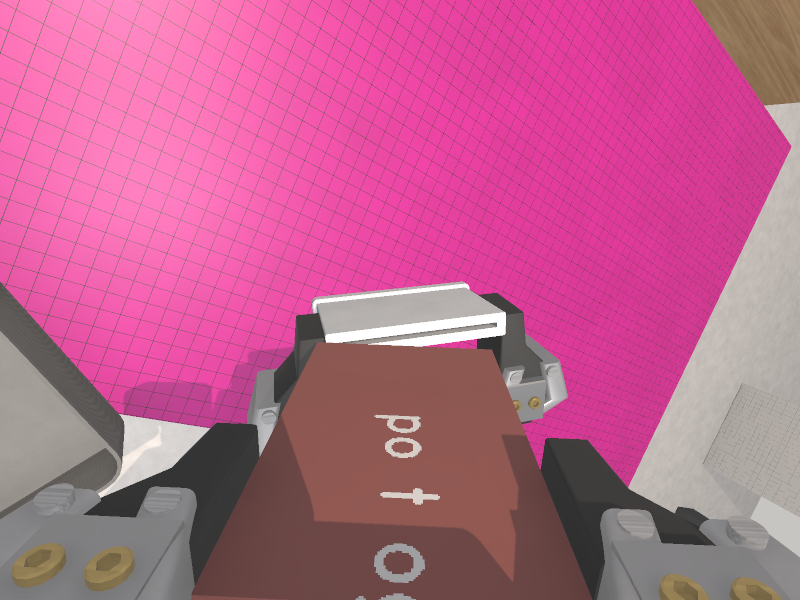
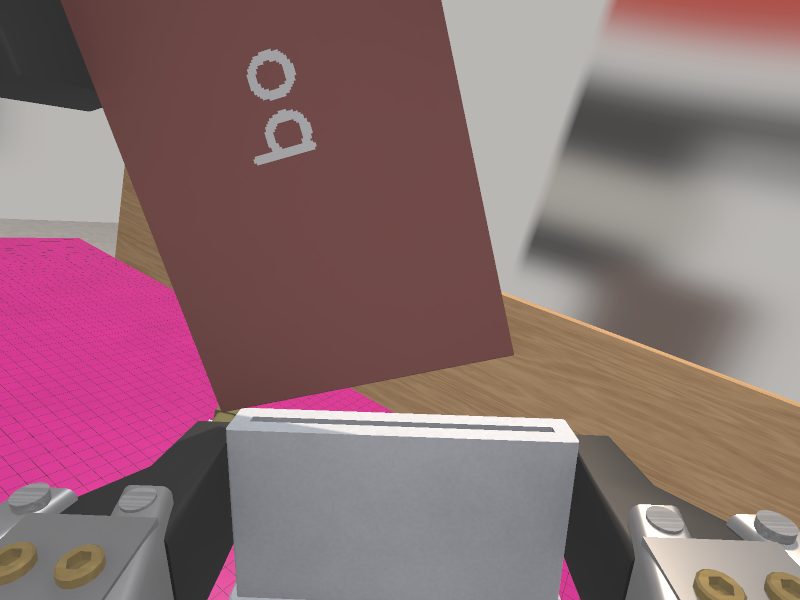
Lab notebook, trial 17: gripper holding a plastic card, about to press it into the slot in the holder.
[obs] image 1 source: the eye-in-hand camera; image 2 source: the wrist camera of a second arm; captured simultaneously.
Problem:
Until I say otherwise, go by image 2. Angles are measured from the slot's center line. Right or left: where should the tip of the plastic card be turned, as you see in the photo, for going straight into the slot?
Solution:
left
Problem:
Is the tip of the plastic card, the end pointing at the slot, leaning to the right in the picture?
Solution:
Yes
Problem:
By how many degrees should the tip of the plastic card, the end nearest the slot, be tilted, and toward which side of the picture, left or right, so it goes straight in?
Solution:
16° to the left
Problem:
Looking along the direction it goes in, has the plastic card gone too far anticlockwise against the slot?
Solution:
No
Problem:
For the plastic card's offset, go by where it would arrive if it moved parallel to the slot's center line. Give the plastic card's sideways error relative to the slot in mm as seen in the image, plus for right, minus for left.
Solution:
-7.5 mm
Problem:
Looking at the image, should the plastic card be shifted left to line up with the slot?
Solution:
No
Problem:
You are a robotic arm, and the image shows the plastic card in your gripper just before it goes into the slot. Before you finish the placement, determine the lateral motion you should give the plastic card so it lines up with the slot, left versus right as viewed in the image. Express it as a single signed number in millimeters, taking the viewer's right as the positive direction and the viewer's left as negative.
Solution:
+7.5 mm
